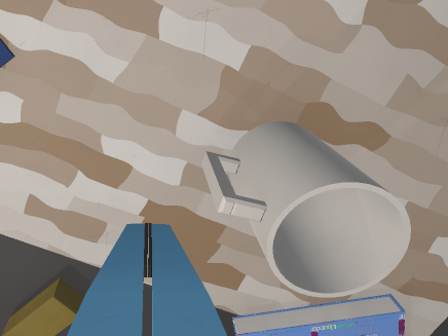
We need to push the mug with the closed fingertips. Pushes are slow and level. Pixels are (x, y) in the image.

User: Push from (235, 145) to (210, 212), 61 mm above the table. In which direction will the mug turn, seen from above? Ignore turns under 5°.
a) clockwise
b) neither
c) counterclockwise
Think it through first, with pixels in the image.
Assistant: In the image, it goes mostly down.
The center of mass is at (288, 189). Projected to the push's height, it's at (299, 204).
The push's line passes left of the center of mass.
Pushing down, left of the center of mass, turns it counterclockwise.
Answer: c
